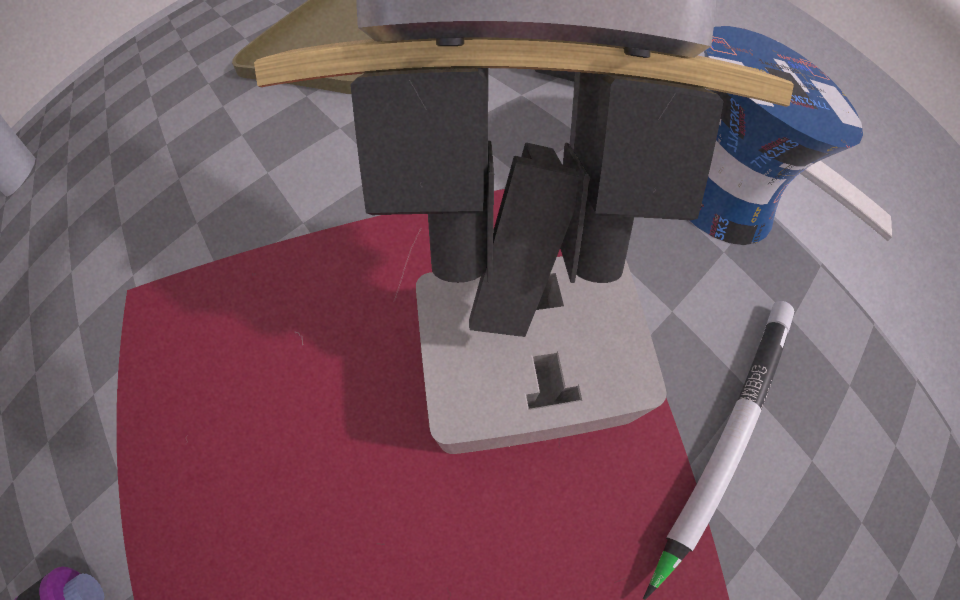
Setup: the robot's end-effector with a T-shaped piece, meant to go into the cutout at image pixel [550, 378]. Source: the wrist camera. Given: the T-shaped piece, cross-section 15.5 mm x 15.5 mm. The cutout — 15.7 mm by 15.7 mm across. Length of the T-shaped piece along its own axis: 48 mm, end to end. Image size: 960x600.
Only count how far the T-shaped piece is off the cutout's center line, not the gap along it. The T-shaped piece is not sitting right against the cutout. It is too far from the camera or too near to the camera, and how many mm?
Too far from the camera, by 10 mm.
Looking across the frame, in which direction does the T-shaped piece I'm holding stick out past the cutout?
To the left.
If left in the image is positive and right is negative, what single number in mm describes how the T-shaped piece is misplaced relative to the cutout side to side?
+20 mm
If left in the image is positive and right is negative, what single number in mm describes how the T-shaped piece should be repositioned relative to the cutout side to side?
-20 mm
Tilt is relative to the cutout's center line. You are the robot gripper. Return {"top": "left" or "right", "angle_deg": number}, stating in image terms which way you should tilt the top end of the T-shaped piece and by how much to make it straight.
{"top": "left", "angle_deg": 5}
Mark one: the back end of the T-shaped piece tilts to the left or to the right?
right
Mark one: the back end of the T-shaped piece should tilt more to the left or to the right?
left
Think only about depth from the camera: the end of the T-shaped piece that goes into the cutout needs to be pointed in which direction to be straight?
Away from the camera
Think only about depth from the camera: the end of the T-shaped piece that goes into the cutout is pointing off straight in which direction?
Toward the camera
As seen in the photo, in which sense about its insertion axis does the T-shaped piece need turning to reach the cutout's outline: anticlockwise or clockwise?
anticlockwise
